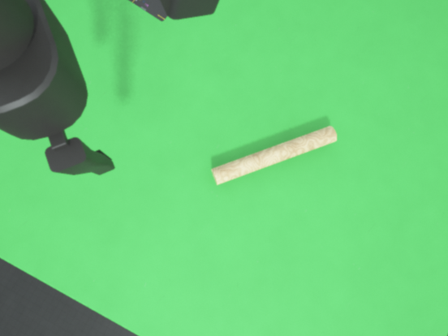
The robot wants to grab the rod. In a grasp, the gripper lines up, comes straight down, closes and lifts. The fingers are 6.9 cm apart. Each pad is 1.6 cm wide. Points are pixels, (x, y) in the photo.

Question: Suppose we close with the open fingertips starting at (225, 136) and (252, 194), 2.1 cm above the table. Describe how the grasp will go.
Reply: The fingers miss it, and close on air.
